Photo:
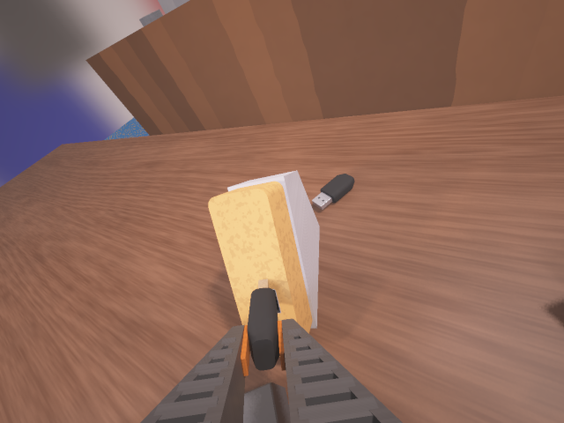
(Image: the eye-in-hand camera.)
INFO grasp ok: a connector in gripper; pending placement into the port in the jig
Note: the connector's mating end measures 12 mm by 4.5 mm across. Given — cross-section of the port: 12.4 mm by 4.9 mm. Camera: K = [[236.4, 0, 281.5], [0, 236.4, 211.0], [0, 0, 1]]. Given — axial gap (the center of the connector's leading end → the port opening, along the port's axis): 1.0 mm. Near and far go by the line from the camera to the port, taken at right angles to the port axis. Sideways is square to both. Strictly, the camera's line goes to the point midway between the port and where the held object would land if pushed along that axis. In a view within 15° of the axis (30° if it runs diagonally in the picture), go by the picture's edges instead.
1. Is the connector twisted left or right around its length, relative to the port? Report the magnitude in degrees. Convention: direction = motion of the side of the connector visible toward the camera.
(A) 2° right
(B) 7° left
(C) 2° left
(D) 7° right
D
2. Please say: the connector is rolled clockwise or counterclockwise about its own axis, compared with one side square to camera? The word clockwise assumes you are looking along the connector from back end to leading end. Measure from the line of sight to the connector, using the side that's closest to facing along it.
counterclockwise
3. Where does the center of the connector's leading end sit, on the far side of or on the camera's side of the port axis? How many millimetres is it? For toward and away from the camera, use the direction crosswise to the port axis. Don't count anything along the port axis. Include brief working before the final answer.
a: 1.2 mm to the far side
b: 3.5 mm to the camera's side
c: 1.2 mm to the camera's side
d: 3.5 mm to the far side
Leading end at (264, 290), port at (273, 301)
Gap along the axis ≈ 1.0 mm
Pushed straight in, it lands at (265, 289)
Its miss has a component of 5.8 px towards the camera
Scale that way ≈ 1.67 px/mm
Offset = 5.8 / 1.67 = 3.5 mm
So: b
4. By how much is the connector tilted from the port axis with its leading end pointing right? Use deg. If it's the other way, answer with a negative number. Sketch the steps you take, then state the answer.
Leading end at (264, 290)
30 mm back along its center line: (264, 336)
If it were straight, that would be at (234, 337)
The difference has a component of 25.1 px right
At about 2.85 px/mm, that's 25.1 / 2.85 = 8.8 mm
Its back end leans asin(8.8 / 30) = 17° that way, so its leading end points left
So: -17
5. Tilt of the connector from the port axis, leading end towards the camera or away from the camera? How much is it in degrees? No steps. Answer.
away, 13°
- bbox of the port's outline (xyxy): [265, 289, 280, 312]
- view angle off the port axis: 41°
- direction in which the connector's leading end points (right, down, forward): [-0.07, -0.21, 0.98]
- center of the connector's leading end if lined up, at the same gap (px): (272, 302)
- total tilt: 21°
